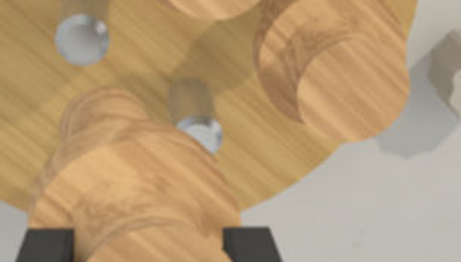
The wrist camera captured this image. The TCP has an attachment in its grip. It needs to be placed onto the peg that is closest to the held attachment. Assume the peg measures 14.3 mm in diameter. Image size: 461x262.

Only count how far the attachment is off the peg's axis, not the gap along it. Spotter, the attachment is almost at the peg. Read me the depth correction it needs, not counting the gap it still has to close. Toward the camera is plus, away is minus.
+5.9 mm

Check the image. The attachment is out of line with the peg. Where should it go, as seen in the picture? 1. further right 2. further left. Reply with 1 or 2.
2

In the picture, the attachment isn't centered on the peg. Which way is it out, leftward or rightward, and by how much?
Rightward, 6.4 mm

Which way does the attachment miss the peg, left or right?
right

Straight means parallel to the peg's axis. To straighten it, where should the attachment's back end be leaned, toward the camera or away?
It should be leaned away from the camera.

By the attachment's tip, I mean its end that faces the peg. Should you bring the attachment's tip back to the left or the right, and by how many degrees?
The right, 6°

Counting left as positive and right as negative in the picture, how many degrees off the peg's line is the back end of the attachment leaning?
-6°
